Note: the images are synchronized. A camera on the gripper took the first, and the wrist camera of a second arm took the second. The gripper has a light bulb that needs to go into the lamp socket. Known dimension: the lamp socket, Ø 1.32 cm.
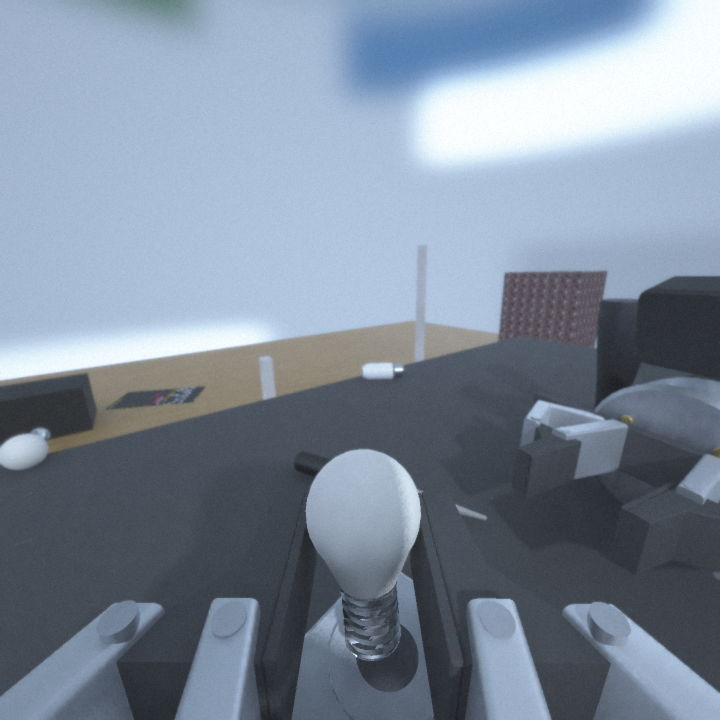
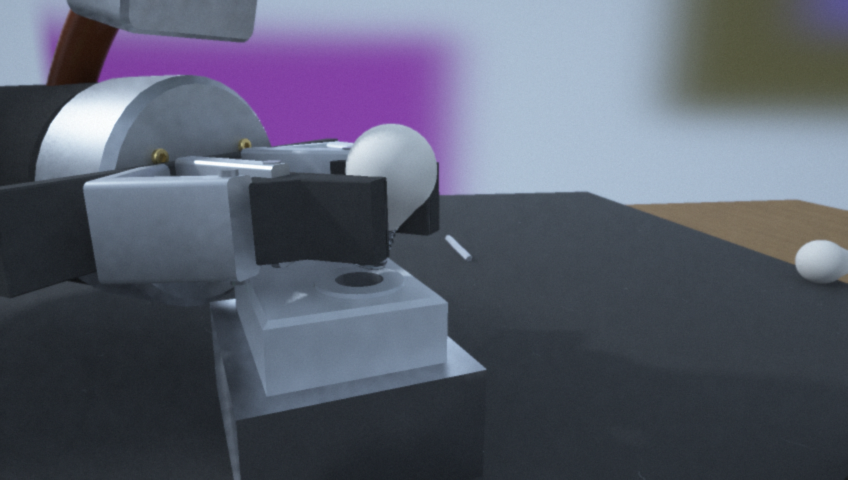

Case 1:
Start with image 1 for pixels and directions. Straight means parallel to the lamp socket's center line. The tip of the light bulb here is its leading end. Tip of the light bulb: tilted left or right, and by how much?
Right by 4°
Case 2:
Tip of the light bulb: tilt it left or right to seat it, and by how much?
Left by 4°
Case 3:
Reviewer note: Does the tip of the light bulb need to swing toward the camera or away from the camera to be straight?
The tip needs to swing 17° away from the camera.
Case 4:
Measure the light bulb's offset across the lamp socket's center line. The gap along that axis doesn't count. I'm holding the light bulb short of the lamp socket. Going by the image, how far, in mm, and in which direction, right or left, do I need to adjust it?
3.0 mm, right
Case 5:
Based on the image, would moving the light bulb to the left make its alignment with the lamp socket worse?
Yes
